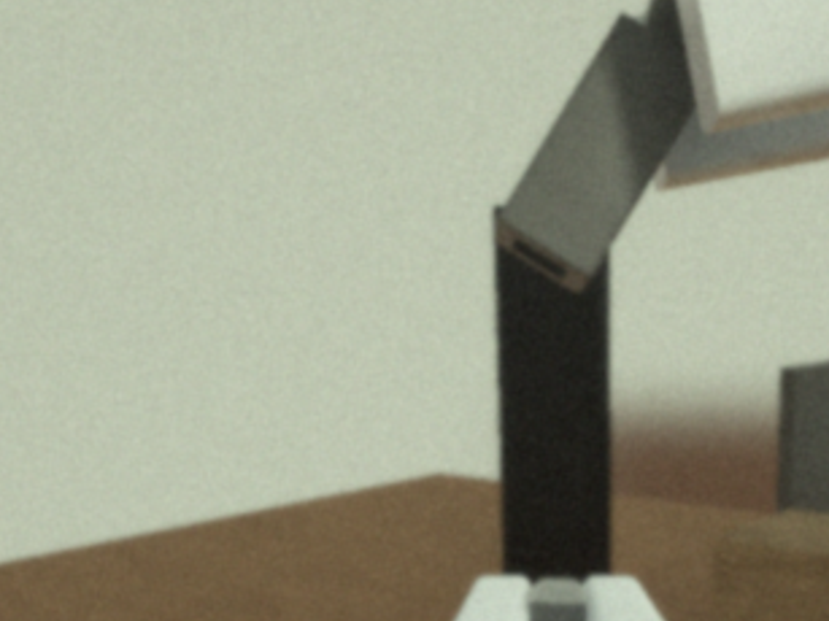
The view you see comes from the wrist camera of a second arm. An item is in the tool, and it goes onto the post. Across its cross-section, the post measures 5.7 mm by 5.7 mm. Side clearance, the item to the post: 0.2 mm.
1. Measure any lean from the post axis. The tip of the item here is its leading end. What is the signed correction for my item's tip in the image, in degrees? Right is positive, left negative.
31°
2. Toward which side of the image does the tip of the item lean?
Left
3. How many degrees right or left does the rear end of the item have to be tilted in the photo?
31° left.
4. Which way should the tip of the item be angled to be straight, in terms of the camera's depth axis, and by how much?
Away from the camera, 11°
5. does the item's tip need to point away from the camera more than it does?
yes
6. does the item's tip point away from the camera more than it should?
no
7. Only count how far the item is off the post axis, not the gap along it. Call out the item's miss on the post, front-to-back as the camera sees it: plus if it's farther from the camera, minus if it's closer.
+4.8 mm
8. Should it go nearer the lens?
Yes
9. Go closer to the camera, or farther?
Closer.
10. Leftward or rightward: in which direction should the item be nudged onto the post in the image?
Rightward
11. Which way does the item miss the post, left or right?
left
